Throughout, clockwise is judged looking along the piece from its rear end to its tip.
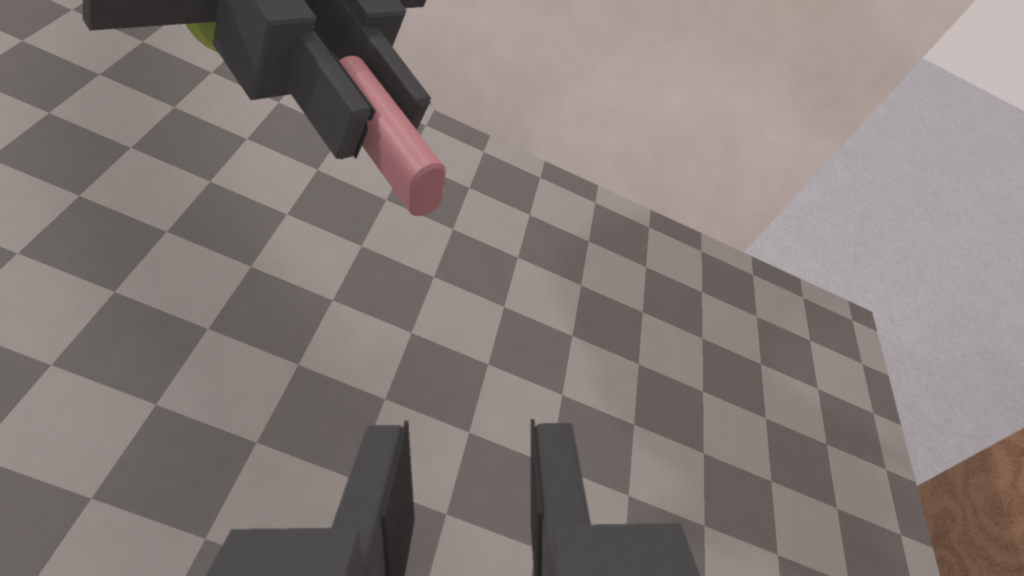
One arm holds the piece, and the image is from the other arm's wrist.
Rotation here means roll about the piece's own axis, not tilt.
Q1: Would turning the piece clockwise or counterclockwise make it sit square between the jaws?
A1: Counterclockwise
